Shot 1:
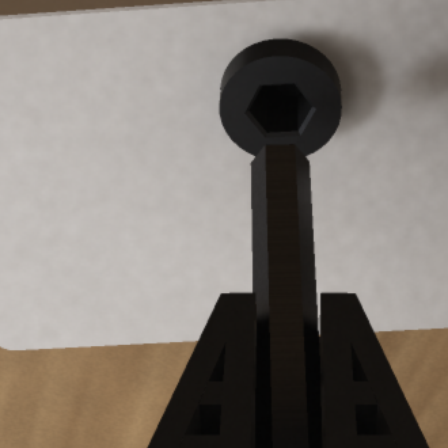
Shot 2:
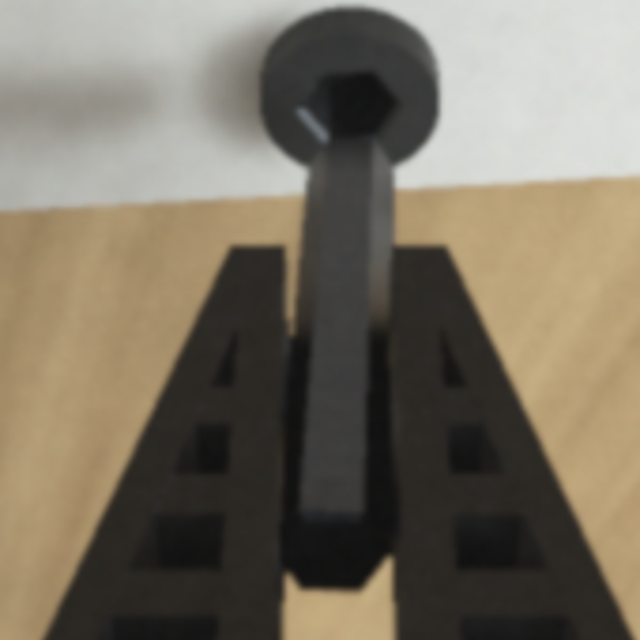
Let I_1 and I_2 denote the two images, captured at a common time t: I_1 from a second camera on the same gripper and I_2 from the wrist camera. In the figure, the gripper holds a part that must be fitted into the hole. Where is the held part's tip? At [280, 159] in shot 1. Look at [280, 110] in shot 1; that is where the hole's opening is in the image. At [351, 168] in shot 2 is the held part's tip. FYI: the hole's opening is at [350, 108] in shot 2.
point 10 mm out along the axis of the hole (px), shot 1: [280, 160]
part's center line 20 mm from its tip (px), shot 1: [285, 302]
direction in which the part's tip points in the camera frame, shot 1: [-0.03, -0.86, 0.51]
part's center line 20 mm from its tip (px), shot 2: [343, 307]
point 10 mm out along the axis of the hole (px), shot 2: [350, 189]
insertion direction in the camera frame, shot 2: [0.00, -0.73, 0.69]
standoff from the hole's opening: 8.6 mm
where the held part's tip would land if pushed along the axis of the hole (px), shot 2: [350, 99]
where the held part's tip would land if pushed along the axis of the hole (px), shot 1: [280, 117]
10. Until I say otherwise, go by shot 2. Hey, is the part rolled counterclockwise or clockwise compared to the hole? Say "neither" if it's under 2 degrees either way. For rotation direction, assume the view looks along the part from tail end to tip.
clockwise
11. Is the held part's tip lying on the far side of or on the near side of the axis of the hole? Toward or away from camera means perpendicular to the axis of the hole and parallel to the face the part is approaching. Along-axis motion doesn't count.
near side
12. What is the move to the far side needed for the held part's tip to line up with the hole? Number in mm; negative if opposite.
+0.9
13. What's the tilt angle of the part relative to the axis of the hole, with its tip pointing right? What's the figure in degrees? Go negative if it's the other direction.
+2
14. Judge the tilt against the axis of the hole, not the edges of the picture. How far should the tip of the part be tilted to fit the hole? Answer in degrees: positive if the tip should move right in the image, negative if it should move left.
-2°
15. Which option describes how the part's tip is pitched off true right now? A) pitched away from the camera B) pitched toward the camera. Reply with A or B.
A
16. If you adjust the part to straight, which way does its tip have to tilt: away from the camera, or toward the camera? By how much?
Toward the camera, 13 degrees
